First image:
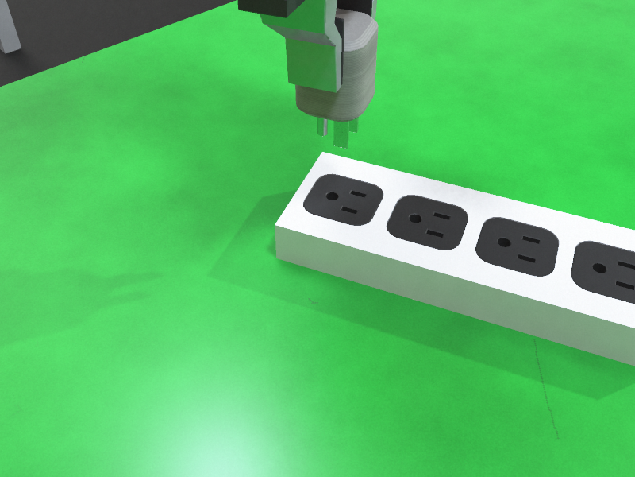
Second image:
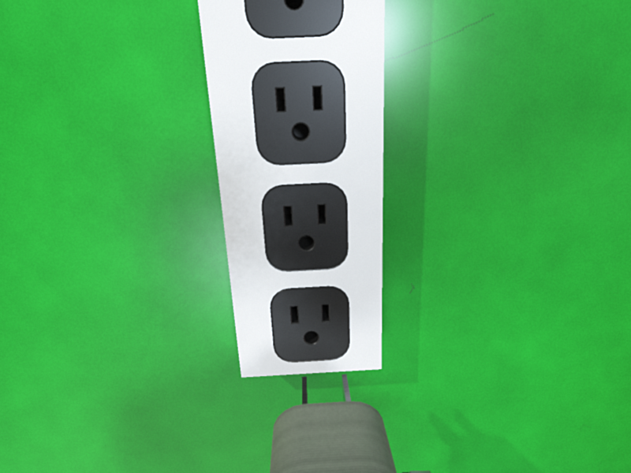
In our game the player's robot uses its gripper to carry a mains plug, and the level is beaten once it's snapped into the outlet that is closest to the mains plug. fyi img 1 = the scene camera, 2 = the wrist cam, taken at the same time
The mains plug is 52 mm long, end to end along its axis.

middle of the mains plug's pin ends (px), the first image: (335, 136)
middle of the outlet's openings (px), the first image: (343, 198)
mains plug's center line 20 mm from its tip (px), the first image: (335, 96)
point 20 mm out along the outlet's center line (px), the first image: (345, 165)
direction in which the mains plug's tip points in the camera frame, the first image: [0.01, 0.72, 0.69]
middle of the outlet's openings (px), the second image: (310, 325)
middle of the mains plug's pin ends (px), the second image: (325, 395)
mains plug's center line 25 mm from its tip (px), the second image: (330, 461)
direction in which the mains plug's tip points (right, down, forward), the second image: [-0.04, -0.32, 0.95]
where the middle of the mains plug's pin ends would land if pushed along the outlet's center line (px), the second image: (319, 334)
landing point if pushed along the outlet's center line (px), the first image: (332, 200)
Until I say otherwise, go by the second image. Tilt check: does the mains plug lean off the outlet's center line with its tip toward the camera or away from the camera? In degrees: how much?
toward, 1 degree
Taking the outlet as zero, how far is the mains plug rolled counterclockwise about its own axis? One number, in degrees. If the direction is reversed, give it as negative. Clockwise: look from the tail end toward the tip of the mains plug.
0
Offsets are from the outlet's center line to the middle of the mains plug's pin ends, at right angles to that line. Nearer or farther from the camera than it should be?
farther
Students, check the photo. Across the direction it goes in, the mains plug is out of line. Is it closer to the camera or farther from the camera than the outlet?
Farther
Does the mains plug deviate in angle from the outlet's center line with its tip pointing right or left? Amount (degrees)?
0 degrees
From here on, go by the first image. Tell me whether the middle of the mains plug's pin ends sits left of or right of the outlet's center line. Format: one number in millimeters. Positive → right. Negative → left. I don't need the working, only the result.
-5.3
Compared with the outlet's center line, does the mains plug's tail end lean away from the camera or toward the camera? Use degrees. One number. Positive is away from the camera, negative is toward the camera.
1
